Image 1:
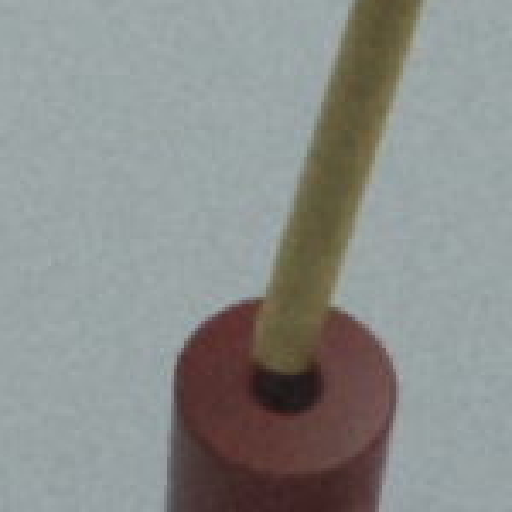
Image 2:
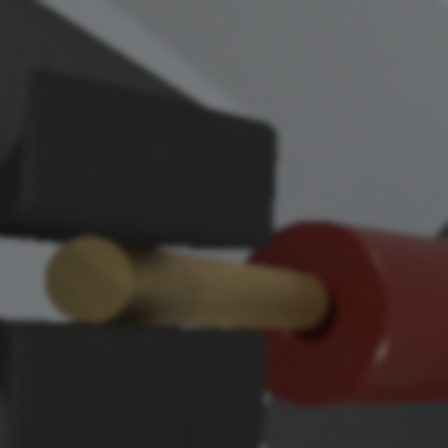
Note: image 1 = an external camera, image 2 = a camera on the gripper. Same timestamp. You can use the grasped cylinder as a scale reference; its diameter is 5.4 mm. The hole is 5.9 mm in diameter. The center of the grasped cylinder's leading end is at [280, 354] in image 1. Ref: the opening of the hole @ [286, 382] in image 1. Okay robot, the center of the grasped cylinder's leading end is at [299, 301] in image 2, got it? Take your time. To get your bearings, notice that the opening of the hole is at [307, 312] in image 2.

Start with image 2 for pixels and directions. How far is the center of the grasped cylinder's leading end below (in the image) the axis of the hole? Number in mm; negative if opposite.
-1
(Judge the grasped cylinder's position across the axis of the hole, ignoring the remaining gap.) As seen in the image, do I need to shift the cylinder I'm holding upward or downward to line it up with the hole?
downward
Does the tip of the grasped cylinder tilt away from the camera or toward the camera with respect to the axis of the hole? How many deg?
Away, 22°
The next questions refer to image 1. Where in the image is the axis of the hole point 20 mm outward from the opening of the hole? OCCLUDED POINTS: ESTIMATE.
[304, 232]
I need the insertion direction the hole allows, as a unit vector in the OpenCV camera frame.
[-0.10, 0.71, 0.70]
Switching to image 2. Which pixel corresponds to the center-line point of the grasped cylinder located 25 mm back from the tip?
[232, 294]
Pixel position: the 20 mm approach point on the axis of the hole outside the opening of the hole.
[174, 304]
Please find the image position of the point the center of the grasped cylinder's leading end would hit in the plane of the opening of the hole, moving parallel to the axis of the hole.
[313, 302]
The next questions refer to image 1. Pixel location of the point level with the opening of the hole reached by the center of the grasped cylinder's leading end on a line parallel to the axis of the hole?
[278, 371]
